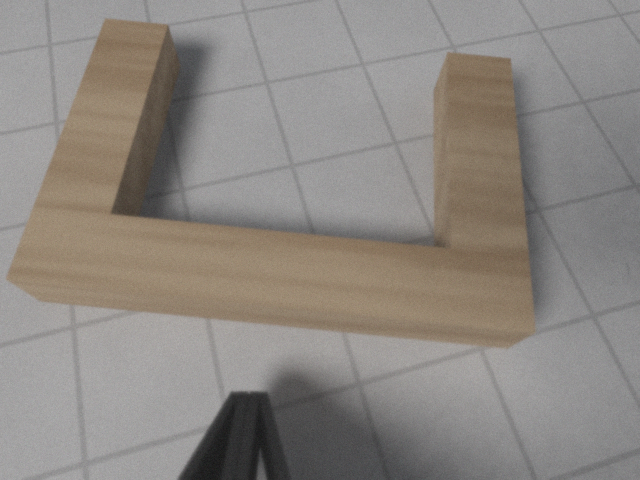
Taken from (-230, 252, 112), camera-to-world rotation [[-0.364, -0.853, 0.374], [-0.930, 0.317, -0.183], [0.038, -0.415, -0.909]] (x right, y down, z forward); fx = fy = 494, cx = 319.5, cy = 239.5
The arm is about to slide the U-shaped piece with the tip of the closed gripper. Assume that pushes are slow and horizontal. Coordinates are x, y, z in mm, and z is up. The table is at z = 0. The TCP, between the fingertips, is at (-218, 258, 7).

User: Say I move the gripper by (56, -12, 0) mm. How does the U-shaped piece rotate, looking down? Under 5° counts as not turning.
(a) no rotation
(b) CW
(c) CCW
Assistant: b

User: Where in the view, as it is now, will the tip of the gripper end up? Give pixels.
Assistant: (227, 173)

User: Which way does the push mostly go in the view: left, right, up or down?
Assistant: up

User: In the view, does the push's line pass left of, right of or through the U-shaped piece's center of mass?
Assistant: Left of it

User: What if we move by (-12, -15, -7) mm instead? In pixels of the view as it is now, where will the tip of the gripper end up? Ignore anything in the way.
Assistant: (338, 448)

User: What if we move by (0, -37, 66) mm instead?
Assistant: (570, 196)
